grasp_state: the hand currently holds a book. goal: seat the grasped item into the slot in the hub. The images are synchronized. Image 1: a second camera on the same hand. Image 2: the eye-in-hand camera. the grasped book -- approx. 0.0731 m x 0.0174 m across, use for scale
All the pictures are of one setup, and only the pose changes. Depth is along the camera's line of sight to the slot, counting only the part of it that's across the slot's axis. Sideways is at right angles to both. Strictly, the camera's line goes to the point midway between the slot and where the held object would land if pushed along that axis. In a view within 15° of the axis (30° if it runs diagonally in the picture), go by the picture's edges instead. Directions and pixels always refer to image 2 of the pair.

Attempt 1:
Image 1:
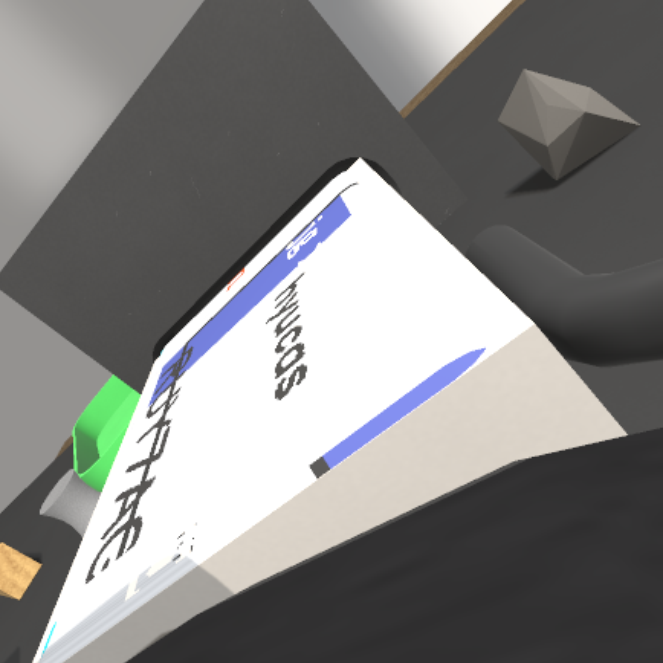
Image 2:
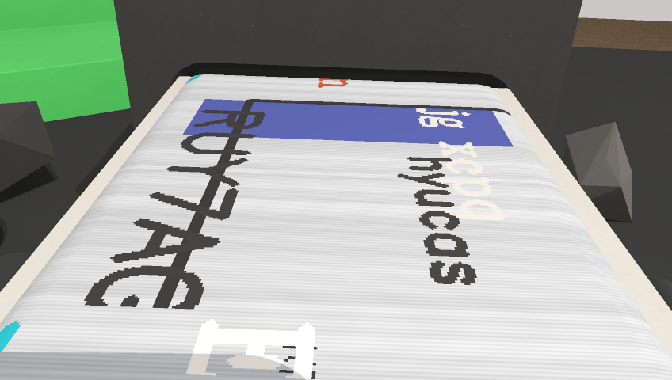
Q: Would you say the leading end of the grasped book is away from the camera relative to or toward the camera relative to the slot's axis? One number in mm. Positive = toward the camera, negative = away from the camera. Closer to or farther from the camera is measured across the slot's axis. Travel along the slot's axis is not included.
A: 0.0

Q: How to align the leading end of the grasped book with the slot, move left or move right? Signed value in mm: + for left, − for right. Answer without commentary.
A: 0.0

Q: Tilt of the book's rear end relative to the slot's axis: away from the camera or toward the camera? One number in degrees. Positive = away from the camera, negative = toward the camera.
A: 0.0

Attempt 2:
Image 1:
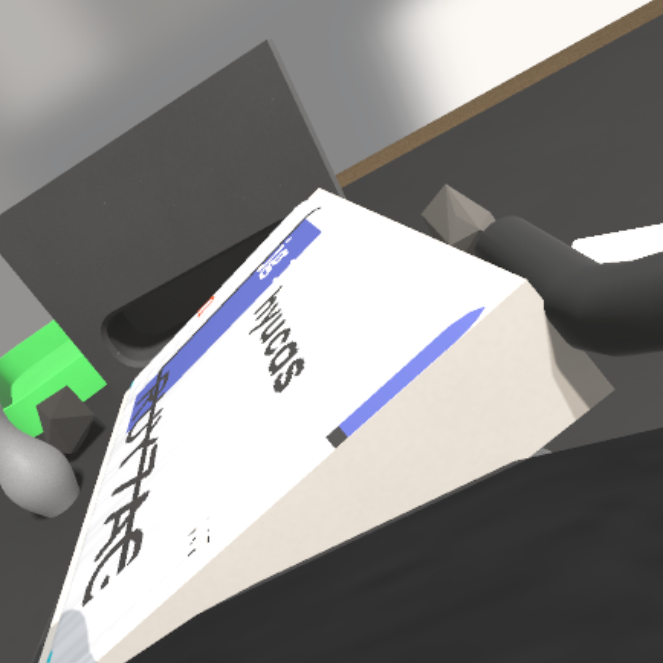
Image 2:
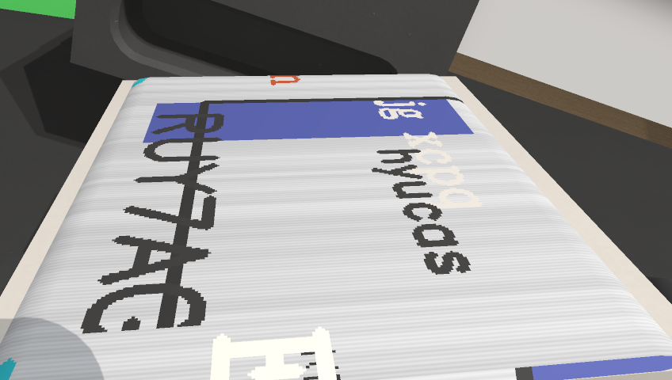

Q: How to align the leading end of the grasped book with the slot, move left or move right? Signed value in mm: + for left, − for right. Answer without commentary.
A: +11.7

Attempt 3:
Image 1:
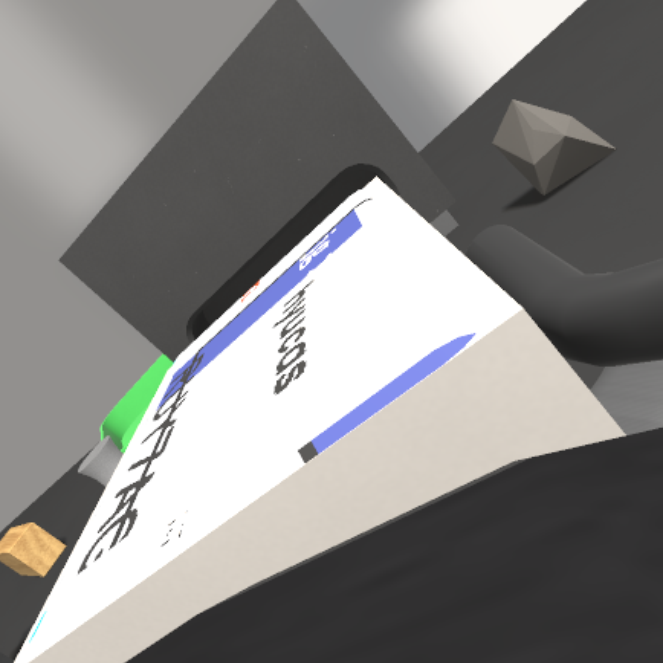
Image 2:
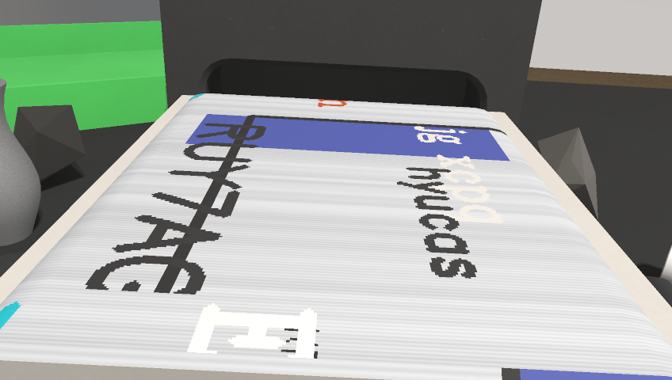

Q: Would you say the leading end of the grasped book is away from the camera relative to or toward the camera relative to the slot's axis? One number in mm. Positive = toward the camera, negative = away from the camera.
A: 0.0

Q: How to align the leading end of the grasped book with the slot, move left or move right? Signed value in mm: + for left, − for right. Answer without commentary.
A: -0.6

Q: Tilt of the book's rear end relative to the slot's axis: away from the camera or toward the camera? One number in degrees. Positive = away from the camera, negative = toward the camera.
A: 0.0

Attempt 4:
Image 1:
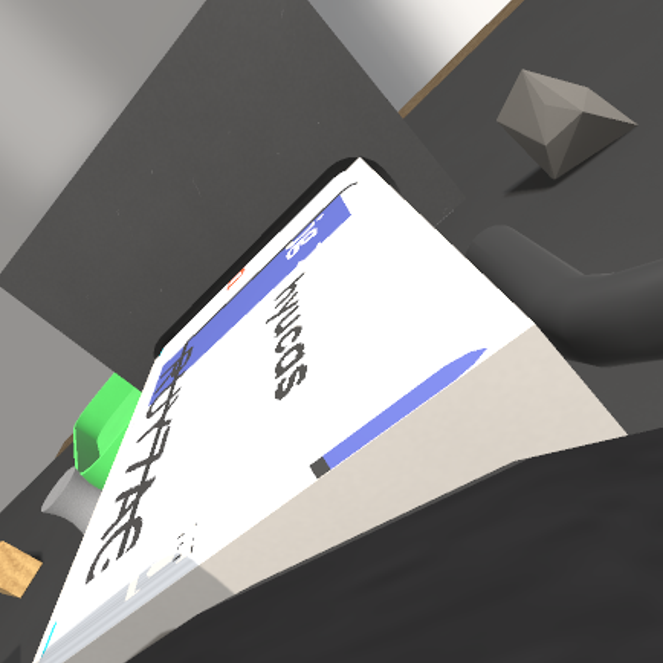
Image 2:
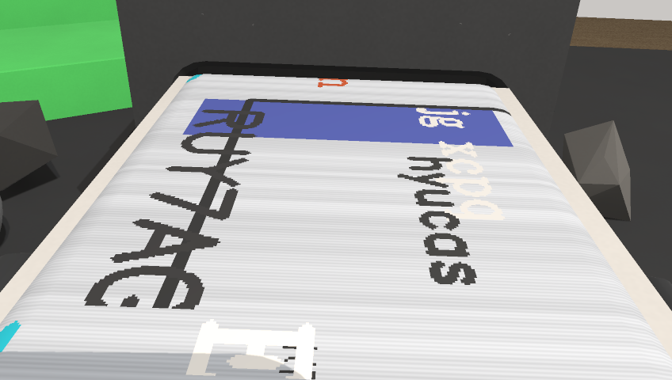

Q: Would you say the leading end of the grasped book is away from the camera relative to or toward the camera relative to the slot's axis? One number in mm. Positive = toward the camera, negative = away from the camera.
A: +0.2

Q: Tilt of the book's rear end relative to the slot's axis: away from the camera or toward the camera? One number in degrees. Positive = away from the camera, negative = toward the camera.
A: 0.0
